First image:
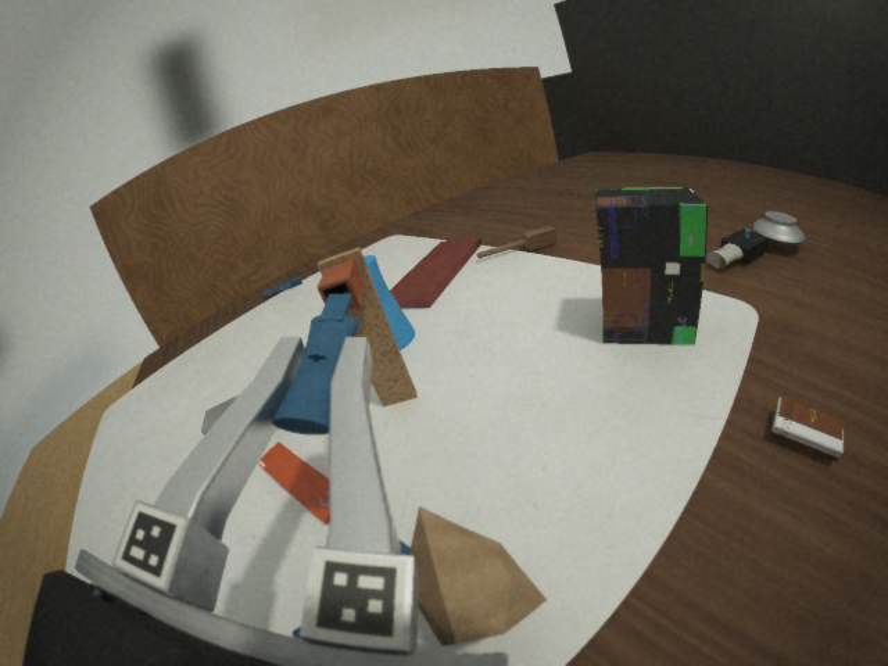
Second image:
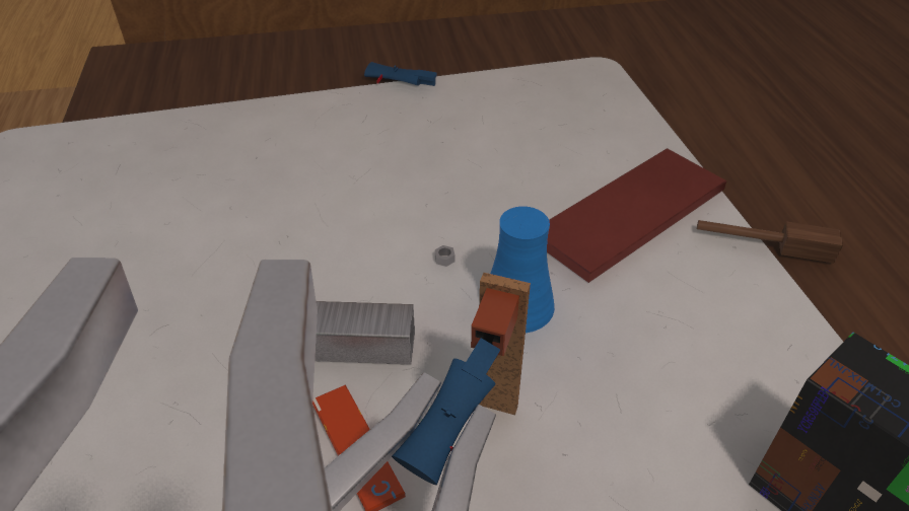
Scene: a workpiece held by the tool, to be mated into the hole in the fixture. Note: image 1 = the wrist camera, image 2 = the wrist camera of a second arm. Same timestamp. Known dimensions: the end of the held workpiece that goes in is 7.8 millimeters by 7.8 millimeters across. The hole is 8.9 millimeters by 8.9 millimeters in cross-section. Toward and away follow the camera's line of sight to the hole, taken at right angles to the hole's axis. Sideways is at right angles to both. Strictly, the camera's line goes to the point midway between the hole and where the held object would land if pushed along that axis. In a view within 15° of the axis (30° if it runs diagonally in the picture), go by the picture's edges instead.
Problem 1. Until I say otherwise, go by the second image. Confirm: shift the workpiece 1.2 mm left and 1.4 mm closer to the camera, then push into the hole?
No. Swing the workpiece's rear end 9.4° right and 12.7° closer to the camera, pivoting on its tip. Twist it 14.5° counterclockwise, as seen from its rear end. Then make that move, and guide it straight in.
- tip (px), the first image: (342, 302)
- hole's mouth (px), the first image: (339, 297)
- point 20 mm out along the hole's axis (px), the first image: (330, 326)
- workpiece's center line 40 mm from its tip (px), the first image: (309, 398)
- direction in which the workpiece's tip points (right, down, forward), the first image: [0.02, -0.69, 0.72]
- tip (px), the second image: (488, 347)
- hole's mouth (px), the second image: (487, 341)
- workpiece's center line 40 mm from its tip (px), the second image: (428, 446)
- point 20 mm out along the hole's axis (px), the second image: (469, 387)
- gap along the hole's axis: 1.2 mm
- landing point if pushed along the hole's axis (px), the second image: (489, 345)
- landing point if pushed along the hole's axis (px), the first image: (343, 300)
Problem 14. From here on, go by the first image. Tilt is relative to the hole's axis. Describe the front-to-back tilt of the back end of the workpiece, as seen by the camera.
Leaning away from the camera
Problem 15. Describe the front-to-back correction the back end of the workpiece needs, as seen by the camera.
Leaning toward the camera
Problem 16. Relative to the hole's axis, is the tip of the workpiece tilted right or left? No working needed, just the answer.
right
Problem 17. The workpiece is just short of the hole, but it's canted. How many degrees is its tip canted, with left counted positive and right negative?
-2.8°
